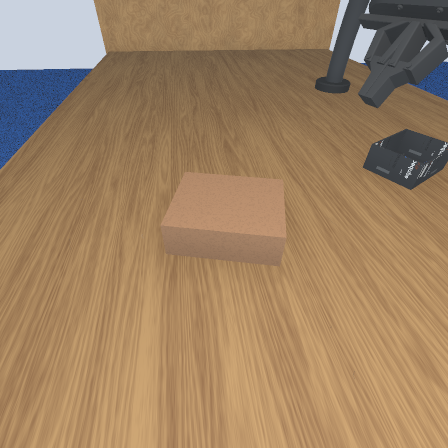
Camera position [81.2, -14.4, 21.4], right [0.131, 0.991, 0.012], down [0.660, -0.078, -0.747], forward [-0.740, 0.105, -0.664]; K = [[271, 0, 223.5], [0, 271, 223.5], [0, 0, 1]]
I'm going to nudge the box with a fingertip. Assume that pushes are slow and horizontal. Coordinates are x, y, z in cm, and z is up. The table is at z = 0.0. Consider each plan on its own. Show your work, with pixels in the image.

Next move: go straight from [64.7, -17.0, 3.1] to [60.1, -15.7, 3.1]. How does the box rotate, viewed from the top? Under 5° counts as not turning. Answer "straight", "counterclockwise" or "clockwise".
Center of mass: [228, 214]
Path: [169, 257] to [182, 222]
Looking along the push, its line passes 4.4 cm left of the center of mass.
Pushing on the left turns it clockwise.
Answer: clockwise

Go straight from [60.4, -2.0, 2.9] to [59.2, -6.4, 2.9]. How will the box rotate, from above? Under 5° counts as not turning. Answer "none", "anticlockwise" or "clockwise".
Center of mass: [228, 214]
Path: [311, 215] to [268, 211]
Looking along the push, its line passes 0.1 cm right of the center of mass.
That leaves almost no lever to turn it.
Answer: none
